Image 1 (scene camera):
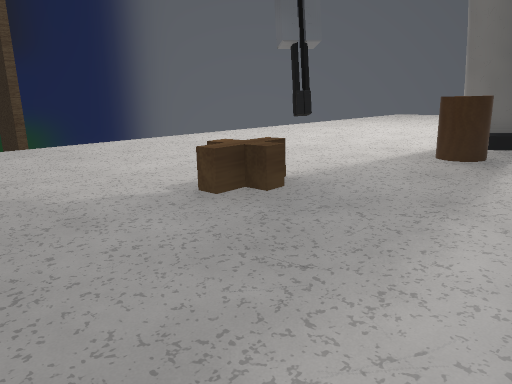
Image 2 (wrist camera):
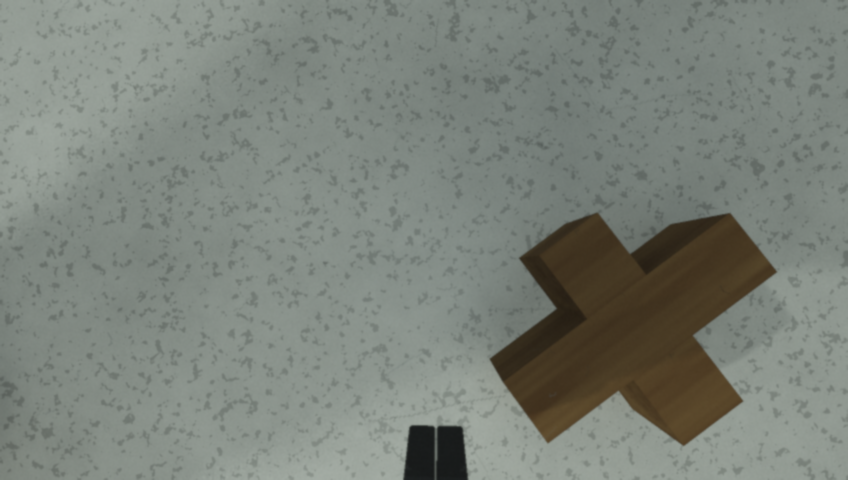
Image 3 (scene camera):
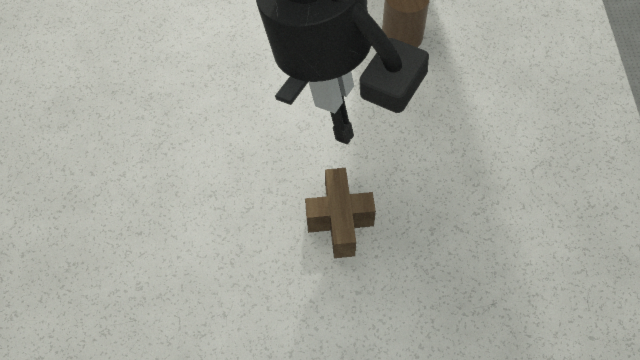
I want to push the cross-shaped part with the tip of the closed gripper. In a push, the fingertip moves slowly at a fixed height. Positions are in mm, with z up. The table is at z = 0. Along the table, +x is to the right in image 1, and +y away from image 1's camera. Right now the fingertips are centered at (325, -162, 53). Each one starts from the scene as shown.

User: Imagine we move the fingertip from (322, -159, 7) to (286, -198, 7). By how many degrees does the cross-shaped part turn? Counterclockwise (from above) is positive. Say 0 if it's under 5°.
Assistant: -14

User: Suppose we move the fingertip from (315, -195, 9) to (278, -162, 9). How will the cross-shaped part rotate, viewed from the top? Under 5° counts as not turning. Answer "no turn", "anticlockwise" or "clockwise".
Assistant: anticlockwise

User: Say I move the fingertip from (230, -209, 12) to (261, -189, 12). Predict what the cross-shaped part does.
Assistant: It slides, and turns clockwise by about 25° (seen from above).

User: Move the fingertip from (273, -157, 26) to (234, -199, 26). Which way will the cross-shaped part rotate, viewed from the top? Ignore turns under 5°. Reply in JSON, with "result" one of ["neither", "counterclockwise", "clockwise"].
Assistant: {"result": "counterclockwise"}

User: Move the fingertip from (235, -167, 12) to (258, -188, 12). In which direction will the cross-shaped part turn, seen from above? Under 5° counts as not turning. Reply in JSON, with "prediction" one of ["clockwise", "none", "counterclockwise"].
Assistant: {"prediction": "none"}

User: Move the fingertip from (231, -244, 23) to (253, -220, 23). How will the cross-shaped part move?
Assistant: It slides along with almost no turn.
